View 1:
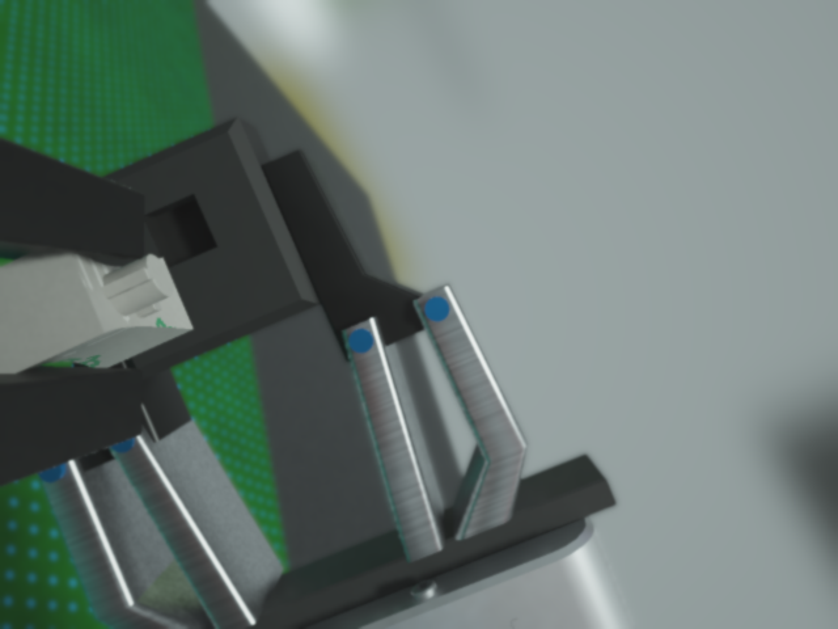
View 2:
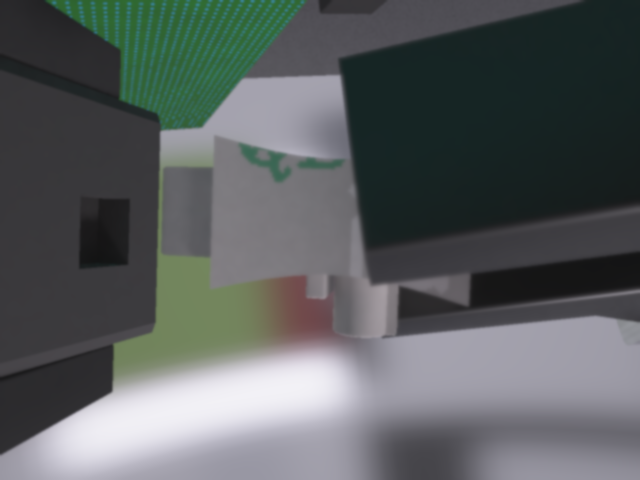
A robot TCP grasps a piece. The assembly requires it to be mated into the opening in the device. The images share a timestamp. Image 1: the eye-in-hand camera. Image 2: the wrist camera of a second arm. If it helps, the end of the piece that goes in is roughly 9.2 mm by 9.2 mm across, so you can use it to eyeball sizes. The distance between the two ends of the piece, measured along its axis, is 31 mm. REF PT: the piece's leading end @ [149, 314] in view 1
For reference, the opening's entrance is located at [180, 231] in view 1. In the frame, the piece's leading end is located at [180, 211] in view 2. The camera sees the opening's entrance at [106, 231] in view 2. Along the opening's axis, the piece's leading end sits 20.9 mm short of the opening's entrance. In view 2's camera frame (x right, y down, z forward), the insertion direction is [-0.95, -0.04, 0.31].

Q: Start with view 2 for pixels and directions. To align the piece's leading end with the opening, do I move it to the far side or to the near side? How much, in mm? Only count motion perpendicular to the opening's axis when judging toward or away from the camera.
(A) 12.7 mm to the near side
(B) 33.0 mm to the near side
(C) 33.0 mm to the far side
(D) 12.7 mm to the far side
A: D

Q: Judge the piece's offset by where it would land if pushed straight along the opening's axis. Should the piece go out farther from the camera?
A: Yes

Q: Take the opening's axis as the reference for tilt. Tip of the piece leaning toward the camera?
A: Yes

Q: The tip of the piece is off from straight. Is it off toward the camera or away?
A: toward

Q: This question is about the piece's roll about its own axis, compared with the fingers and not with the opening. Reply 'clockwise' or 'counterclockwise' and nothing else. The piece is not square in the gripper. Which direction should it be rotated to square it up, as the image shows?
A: clockwise

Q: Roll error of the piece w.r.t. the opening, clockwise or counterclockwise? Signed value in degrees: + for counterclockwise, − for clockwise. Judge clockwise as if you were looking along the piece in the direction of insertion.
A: 1

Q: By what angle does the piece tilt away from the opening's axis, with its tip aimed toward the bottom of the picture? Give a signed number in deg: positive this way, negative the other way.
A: -1
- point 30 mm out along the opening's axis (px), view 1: [102, 230]
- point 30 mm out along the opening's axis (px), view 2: [295, 239]
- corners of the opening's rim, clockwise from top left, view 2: [80, 193], [130, 198], [128, 265], [78, 269]
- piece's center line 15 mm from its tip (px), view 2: [311, 216]
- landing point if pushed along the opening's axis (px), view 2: [35, 208]
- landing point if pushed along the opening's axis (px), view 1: [195, 301]
